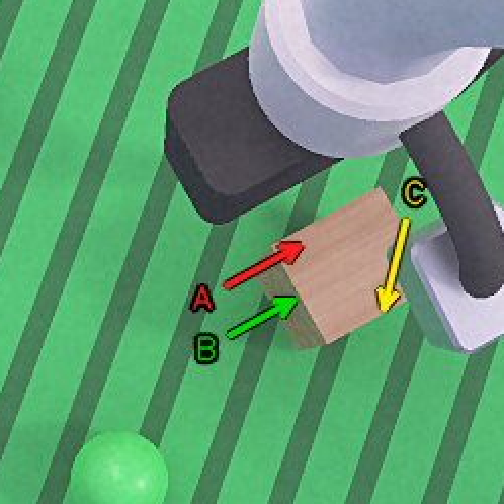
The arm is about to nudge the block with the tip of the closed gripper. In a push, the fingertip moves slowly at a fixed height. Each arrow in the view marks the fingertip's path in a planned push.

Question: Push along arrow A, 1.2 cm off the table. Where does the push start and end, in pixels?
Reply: From (227, 285) to (298, 246)

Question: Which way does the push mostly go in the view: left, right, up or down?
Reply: right

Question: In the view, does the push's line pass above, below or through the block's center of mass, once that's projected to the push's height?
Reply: Above it

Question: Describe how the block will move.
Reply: It slides, and turns clockwise by about 35° (seen from above).
